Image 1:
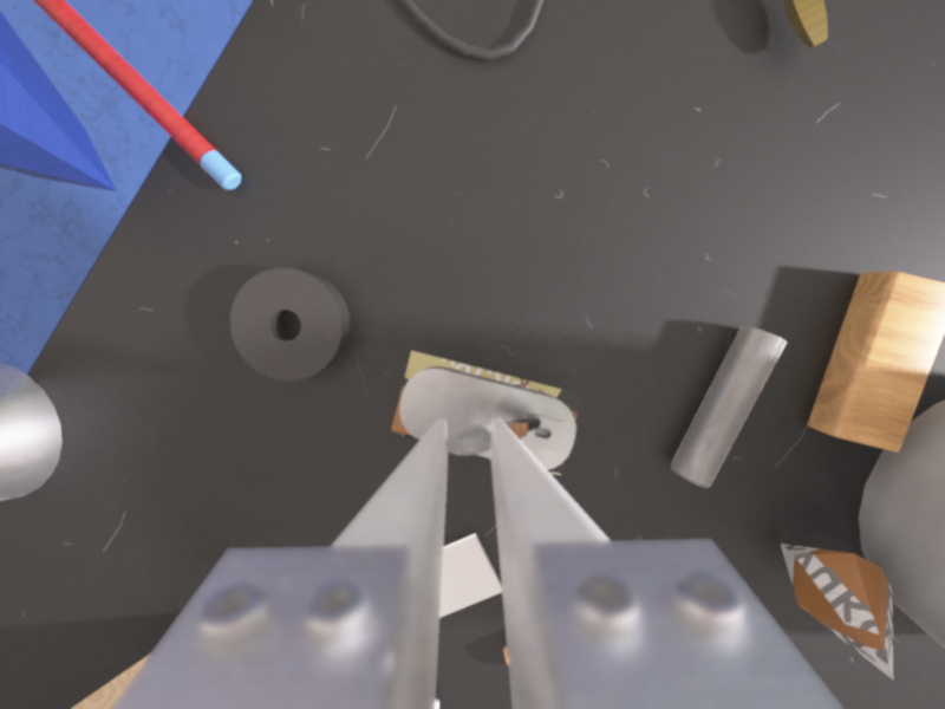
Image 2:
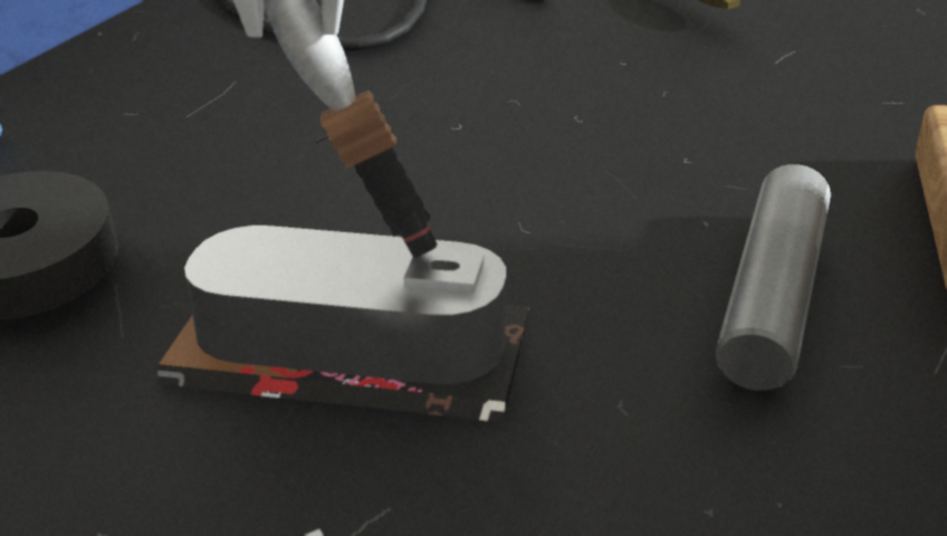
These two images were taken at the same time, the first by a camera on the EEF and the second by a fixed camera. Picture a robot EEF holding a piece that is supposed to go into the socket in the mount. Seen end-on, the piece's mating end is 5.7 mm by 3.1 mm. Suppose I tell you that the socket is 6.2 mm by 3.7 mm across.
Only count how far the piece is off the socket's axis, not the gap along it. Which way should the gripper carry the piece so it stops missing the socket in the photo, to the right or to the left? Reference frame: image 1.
It should carry it to the right.

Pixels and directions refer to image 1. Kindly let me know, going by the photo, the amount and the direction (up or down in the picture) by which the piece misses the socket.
Up, 4.1 mm

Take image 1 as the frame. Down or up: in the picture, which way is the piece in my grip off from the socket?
up

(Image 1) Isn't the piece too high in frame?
Yes

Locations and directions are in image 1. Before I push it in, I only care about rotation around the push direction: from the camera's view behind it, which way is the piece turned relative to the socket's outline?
Counterclockwise

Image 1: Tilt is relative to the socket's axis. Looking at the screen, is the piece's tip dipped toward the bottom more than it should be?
Yes

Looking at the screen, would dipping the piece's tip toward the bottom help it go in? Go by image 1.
No

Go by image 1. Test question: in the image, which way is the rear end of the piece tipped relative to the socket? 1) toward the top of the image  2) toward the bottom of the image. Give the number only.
1

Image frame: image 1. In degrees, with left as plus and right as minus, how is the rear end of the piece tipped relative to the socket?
+24°

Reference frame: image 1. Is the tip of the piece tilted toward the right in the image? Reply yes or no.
yes

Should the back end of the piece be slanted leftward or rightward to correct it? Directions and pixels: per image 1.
It should be slanted rightward.
